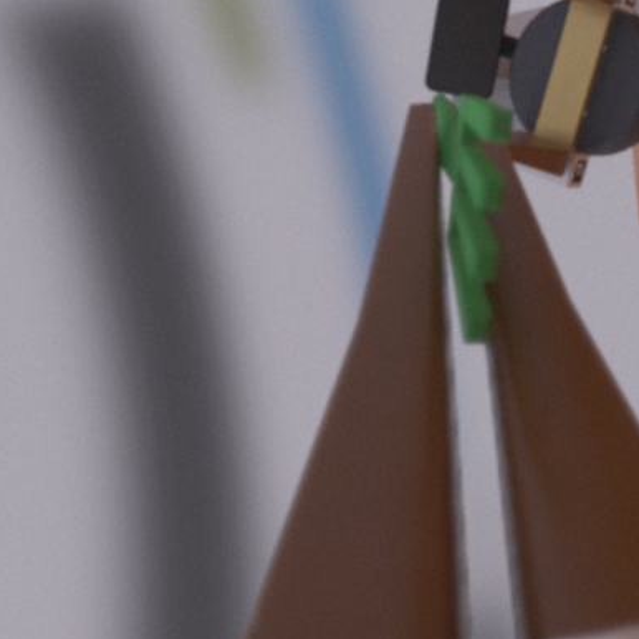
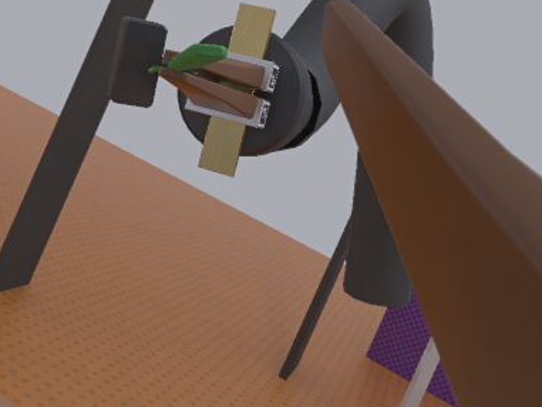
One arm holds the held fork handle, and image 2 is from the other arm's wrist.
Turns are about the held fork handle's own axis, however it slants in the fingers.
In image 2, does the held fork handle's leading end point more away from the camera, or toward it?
Toward

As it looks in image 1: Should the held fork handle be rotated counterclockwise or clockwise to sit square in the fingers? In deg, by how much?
10° counterclockwise

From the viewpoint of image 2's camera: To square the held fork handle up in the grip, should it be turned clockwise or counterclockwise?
Clockwise
